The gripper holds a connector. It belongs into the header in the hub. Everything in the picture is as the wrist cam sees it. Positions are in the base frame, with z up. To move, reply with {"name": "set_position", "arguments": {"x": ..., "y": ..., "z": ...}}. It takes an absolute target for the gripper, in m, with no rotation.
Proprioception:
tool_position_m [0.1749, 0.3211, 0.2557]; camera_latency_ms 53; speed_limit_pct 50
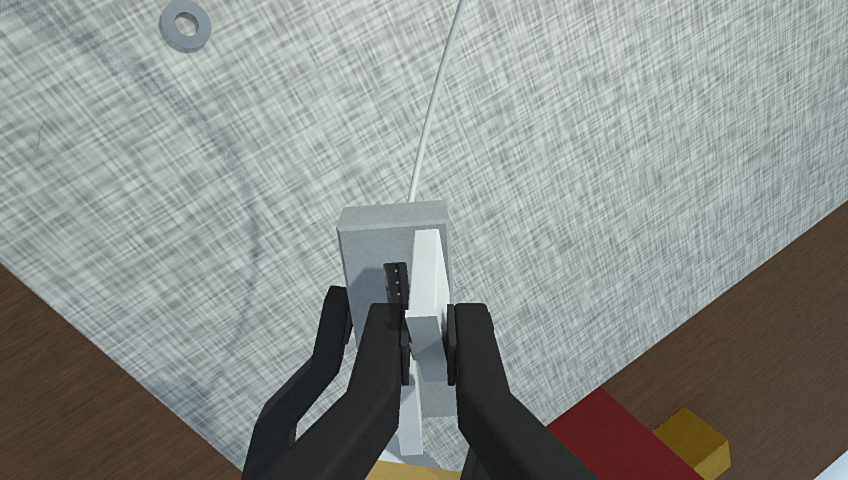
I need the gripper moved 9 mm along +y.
{"name": "set_position", "arguments": {"x": 0.1749, "y": 0.3301, "z": 0.2557}}
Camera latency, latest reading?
53 ms
